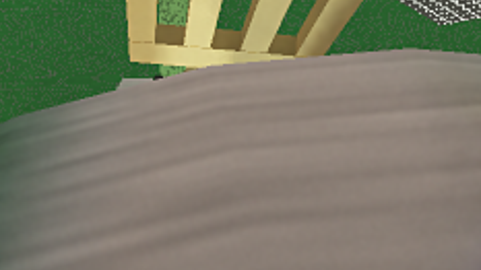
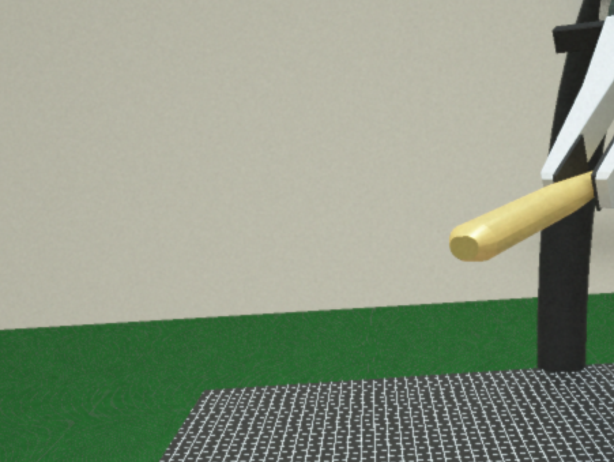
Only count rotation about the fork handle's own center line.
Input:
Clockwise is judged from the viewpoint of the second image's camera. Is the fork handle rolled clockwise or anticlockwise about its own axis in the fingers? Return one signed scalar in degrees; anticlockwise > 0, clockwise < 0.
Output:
5

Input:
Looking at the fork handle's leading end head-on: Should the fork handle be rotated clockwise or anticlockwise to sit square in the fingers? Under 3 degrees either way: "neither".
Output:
clockwise

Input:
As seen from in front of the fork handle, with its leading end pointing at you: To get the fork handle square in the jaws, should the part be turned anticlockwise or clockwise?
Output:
clockwise
